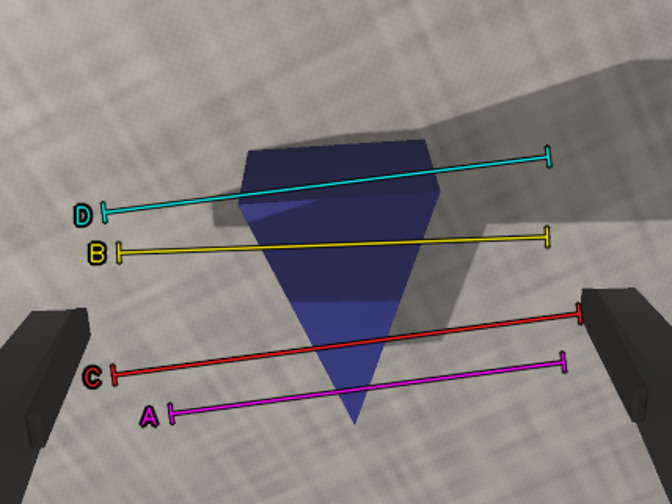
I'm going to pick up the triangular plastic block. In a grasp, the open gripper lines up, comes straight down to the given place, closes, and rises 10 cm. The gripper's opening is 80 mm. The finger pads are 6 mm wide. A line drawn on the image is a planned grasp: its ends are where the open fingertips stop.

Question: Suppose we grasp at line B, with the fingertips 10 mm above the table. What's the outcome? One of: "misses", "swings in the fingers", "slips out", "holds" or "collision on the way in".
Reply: holds
